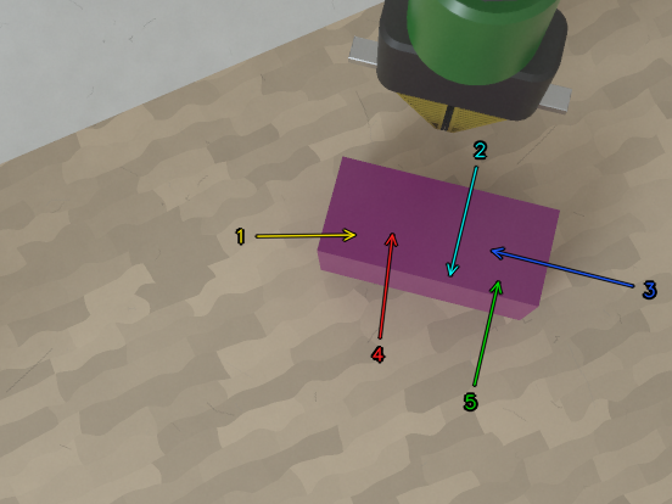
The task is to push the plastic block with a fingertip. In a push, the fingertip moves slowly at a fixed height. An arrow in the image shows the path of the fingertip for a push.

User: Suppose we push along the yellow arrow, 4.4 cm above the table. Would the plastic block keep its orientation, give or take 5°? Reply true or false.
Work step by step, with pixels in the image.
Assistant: The push goes from [257, 236] to [354, 235].
In the image, it goes mostly right.
The center of mass is at [434, 241]. Projected to the push's height, it's at [437, 233].
The push's line passes through the center of mass.
Pushing right, through the center of mass, slides it with almost no turn.
Answer: true
